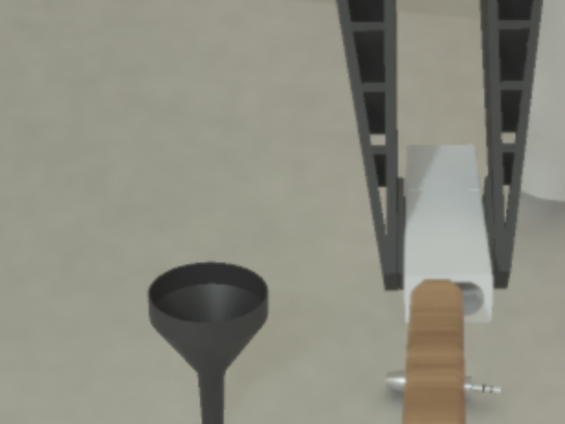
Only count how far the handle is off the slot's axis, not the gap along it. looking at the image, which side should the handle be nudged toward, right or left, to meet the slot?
right
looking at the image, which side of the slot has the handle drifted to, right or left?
left
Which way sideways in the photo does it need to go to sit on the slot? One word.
right
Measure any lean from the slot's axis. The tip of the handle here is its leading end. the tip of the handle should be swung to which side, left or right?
left
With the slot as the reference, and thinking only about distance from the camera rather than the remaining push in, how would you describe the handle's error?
Closer to the camera than the target
